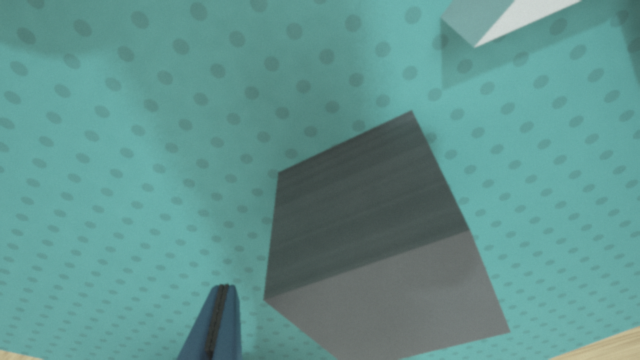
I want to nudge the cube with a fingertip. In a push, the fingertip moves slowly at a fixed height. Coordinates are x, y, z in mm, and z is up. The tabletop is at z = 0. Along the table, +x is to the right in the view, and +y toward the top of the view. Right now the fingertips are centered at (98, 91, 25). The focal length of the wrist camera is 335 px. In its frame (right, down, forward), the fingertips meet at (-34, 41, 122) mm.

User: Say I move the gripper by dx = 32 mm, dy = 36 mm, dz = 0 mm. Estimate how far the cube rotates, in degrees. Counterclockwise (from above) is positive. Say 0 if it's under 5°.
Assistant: -29

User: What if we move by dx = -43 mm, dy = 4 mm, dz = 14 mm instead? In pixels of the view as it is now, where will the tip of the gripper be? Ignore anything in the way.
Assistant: (82, 324)
